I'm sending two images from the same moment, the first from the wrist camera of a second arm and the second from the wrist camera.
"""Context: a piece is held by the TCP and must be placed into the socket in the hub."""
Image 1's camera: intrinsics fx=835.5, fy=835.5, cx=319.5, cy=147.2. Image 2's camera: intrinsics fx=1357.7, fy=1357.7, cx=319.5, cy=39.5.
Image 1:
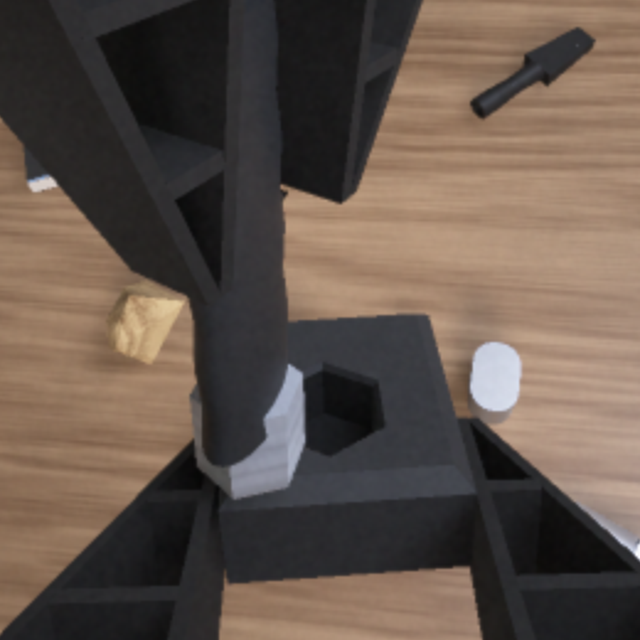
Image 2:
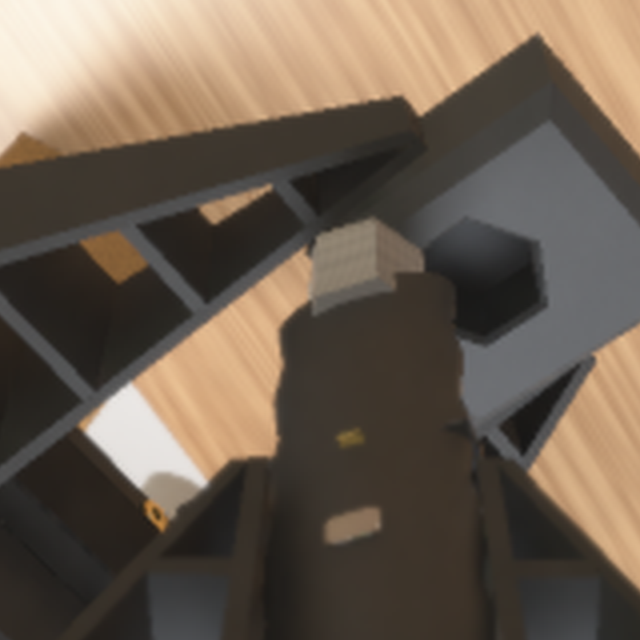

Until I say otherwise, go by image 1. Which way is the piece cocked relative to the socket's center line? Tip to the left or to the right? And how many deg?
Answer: Left, 1°
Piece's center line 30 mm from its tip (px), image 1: (238, 260)
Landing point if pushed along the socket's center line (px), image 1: (252, 459)
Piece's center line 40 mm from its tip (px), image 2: (371, 528)
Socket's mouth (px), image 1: (325, 406)
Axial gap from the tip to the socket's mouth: 0.03 cm
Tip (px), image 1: (252, 458)

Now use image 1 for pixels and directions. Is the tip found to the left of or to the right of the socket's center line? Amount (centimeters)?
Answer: Left, 1.00 cm

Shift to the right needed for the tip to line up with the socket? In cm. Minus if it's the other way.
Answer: 1.00
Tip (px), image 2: (364, 266)

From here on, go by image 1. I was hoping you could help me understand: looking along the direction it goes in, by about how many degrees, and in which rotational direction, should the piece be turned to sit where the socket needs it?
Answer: 18° counterclockwise

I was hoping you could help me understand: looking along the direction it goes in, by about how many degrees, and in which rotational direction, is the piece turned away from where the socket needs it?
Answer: 18° clockwise
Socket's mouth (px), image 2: (476, 283)
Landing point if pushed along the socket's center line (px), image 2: (364, 265)

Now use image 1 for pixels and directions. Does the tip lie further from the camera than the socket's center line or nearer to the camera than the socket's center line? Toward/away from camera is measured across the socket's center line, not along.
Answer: Nearer
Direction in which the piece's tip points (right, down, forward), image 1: [0.01, 0.89, 0.45]
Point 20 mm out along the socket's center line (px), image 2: (491, 395)

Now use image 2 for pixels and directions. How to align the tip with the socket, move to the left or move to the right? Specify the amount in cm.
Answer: Right, 1.25 cm

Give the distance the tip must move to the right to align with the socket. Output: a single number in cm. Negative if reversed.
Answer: 1.25

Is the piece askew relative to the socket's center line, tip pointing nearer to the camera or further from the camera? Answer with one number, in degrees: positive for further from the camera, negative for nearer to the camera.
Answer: -1
